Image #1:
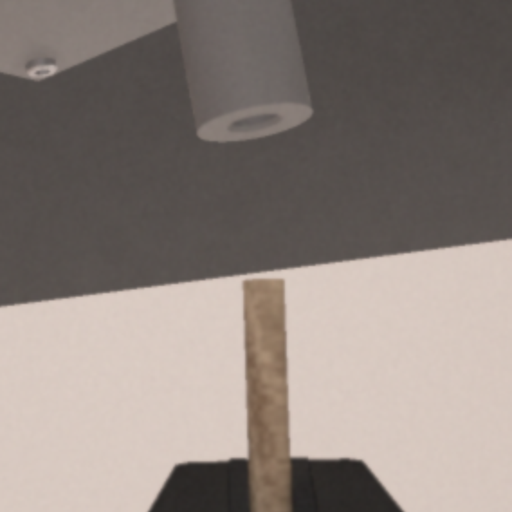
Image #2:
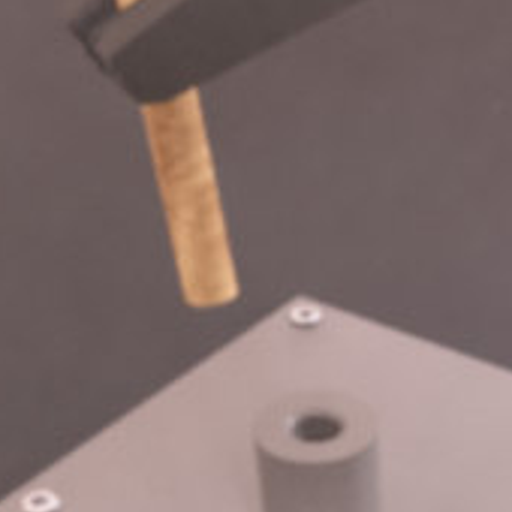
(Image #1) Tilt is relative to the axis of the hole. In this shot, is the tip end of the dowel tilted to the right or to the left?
It's tilted to the right.
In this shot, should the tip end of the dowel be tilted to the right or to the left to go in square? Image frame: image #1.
It should be tilted to the left.
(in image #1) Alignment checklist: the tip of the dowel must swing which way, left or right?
left
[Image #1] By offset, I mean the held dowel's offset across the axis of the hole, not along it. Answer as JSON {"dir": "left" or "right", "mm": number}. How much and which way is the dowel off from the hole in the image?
{"dir": "left", "mm": 2}
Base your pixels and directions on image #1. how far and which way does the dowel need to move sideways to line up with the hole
2 mm right
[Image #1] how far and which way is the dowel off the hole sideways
2 mm left
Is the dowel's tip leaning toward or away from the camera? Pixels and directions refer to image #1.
It's leaning toward the camera.
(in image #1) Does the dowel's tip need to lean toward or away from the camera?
It needs to lean away from the camera.
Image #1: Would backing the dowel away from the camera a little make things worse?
Yes
